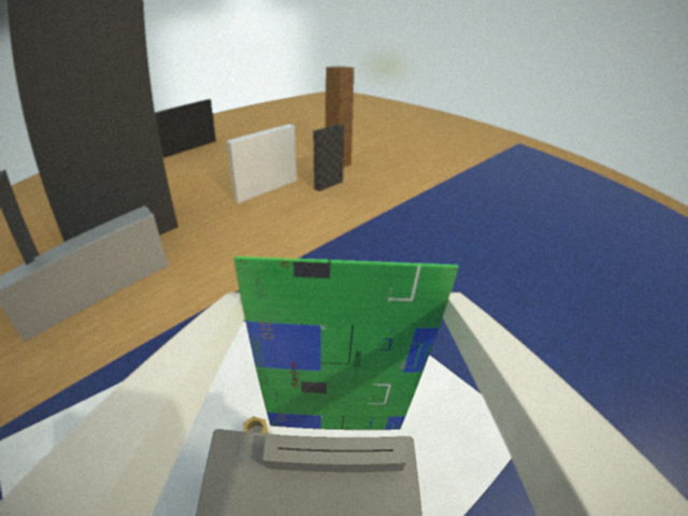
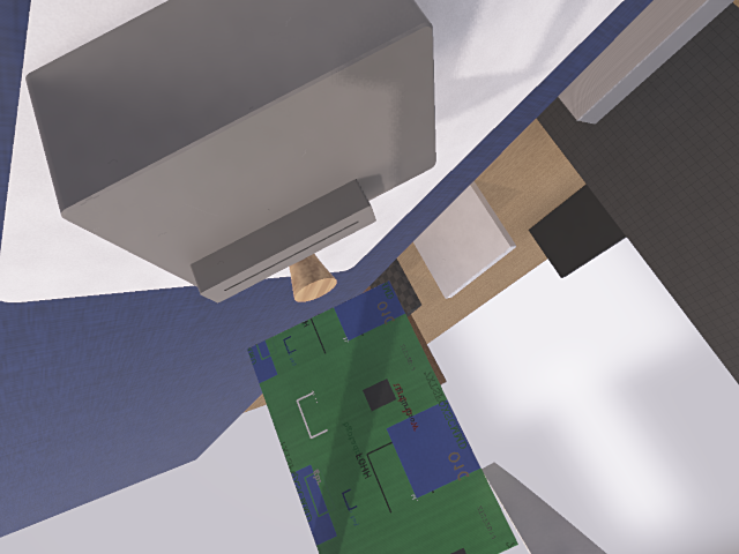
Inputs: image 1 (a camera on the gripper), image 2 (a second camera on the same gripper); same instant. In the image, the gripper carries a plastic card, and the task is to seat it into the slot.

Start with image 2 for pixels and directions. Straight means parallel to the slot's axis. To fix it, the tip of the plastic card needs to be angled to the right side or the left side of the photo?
It needs to be angled to the left side.
